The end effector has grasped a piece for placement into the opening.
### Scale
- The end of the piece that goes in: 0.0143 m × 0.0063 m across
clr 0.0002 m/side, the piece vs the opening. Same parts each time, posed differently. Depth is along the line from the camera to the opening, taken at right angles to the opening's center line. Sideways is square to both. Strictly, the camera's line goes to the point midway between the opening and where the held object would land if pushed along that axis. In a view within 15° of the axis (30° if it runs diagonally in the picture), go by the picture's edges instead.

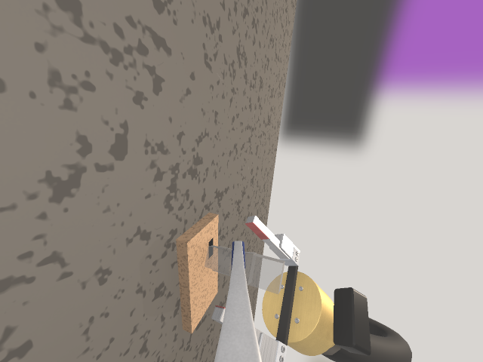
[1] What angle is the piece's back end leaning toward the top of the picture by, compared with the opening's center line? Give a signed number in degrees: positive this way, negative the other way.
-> +1
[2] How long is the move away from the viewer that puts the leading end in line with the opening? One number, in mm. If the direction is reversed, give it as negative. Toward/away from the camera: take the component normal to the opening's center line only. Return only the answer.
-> +5.5
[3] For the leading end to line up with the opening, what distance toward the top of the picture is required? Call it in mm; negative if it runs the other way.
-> +5.4
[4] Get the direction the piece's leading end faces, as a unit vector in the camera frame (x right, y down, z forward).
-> [-0.92, -0.12, 0.37]
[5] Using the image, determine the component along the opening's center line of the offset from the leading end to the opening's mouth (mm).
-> 2.3

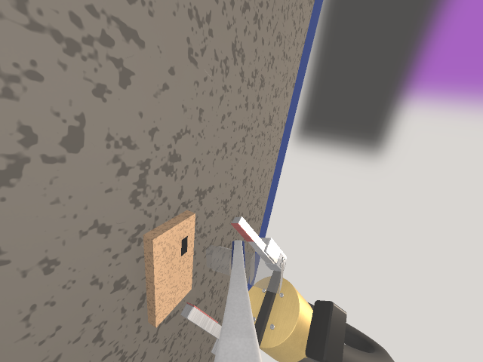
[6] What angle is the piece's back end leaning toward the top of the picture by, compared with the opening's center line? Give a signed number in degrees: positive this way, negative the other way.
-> +8
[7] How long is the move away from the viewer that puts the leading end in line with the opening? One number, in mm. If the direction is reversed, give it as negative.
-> -1.1
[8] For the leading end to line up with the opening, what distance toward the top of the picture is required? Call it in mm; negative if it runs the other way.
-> -1.2
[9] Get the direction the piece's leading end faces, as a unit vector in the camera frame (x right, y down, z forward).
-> [-0.92, -0.12, 0.37]
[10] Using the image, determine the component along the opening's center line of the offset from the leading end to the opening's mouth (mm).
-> 20.4

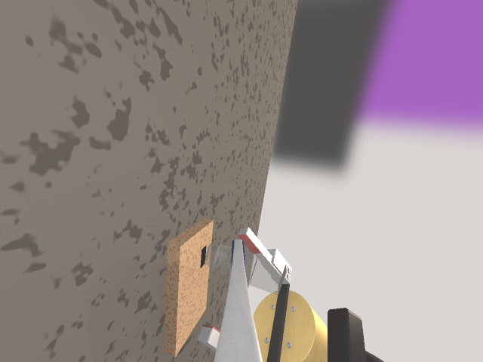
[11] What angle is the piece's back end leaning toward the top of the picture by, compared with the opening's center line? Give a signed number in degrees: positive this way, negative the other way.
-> -2
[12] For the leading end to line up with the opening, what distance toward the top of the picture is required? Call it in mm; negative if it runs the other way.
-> -3.1
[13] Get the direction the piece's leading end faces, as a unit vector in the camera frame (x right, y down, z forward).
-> [-0.95, -0.28, 0.14]
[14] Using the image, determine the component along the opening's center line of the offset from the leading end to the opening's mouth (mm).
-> 2.1

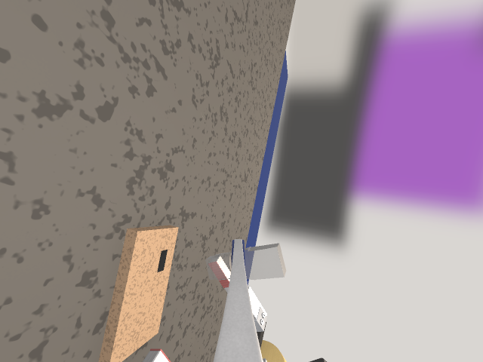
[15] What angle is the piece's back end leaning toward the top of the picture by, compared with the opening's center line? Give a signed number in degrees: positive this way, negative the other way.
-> +18
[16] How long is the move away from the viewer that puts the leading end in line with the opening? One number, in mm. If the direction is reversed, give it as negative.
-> -12.6
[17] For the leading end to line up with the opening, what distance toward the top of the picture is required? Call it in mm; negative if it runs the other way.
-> -4.5
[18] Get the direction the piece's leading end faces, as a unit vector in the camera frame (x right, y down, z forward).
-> [-0.91, 0.24, 0.34]
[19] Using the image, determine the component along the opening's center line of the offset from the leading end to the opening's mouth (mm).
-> 30.2

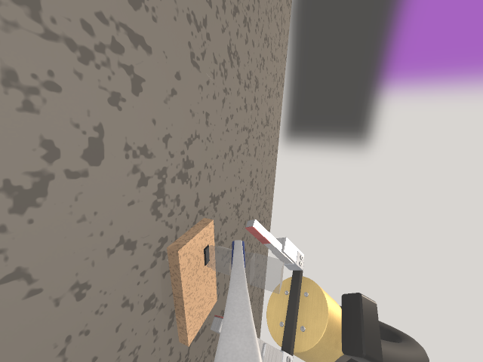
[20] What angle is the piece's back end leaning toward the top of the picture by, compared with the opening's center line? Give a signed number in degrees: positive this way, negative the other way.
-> 0
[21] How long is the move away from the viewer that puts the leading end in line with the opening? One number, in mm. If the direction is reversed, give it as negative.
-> 0.0
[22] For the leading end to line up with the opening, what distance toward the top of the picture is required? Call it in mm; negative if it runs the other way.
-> 0.0
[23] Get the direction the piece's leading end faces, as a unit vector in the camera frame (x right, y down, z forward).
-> [-0.92, -0.12, 0.37]
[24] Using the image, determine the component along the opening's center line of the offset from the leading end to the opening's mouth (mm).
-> 1.4

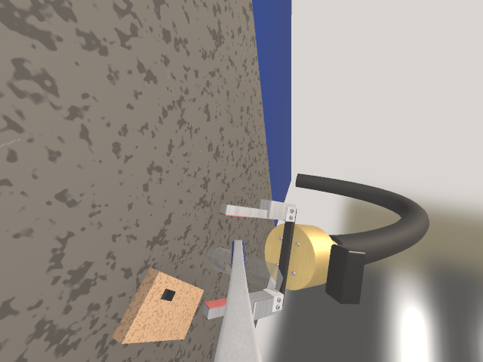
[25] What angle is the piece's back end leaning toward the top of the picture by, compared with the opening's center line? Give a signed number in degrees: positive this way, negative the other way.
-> -1
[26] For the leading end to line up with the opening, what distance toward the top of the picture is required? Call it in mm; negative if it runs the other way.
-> -33.6
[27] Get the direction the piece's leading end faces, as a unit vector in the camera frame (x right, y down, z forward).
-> [-0.83, -0.06, 0.55]
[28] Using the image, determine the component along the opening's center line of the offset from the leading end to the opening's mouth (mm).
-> 20.6

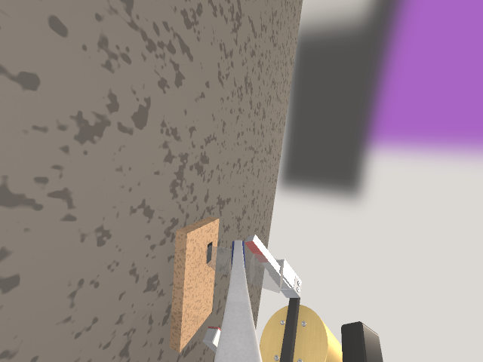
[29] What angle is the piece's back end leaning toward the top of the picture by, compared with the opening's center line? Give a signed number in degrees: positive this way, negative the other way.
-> 0
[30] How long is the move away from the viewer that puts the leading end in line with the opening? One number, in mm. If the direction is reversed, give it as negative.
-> +0.4
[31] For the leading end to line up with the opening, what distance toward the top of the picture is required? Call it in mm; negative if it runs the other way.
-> +2.2
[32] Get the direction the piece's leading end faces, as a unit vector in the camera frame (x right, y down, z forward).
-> [-0.92, -0.12, 0.37]
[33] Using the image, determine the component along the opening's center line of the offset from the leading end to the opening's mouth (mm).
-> 0.1

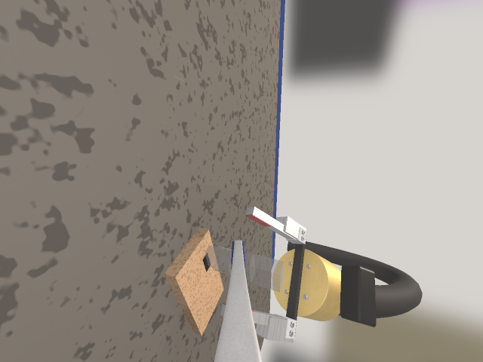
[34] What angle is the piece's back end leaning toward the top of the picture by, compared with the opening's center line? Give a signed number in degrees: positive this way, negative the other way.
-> 0
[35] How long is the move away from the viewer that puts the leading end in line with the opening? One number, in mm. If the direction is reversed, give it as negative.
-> +7.5
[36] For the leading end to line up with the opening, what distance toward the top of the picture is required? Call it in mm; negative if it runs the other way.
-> -4.7
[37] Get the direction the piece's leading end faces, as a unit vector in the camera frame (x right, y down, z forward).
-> [-0.92, -0.12, 0.37]
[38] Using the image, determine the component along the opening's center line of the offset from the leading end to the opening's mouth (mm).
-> 3.2
